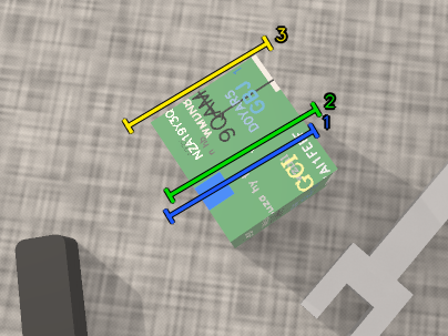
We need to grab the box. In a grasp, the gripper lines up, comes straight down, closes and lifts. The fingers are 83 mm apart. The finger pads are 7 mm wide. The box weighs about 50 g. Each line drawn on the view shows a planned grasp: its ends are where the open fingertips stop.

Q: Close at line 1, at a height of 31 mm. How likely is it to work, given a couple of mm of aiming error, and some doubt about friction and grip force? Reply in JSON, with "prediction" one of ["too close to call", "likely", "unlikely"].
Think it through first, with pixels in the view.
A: Open fingertips: (168, 216) and (313, 130)
Way in: clear.
The fingers overlap it by 20 mm from their tips.
Width at the pads: 59 mm
Once gripped, the pads press on it head-on.
Weight: about 50 g
Center of mass: (244, 157), 7 mm horizontally from the middle of where it's gripped
The pads can hold that.
Answer: {"prediction": "likely"}
